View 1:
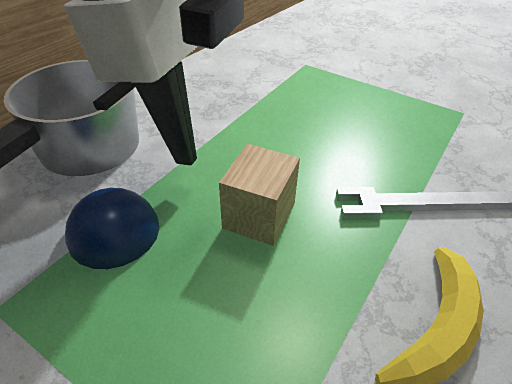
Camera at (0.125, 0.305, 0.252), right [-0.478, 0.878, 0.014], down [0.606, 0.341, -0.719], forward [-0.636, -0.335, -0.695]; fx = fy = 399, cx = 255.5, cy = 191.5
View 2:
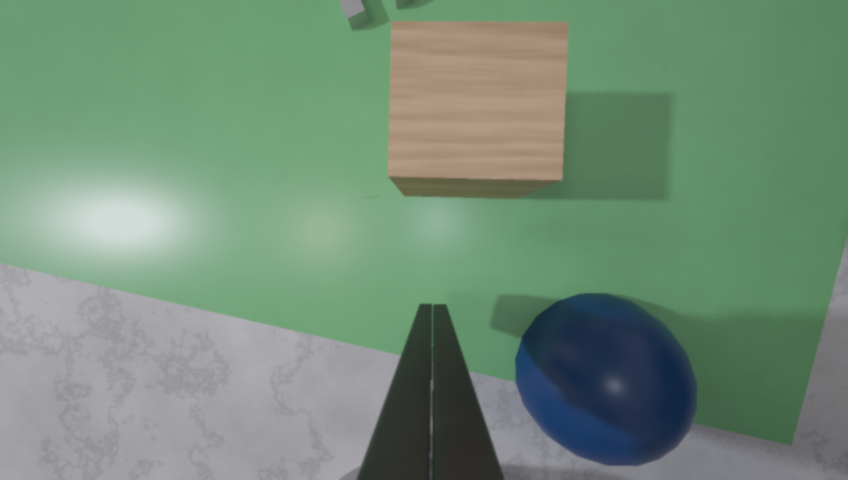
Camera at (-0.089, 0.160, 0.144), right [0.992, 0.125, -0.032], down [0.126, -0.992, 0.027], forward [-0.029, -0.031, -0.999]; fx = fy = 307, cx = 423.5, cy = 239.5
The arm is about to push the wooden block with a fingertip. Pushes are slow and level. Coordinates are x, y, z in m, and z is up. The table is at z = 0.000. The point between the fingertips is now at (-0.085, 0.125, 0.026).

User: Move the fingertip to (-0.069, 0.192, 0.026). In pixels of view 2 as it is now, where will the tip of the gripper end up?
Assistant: (497, 156)

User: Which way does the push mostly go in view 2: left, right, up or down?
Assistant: up

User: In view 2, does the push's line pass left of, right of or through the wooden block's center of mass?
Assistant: Right of it

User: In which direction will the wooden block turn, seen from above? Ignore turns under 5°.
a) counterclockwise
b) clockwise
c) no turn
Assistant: a

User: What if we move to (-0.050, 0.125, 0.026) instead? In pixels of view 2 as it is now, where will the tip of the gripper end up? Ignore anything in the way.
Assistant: (523, 334)

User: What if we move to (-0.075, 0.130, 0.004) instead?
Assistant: (456, 300)

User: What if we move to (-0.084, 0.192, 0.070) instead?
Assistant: (474, 104)
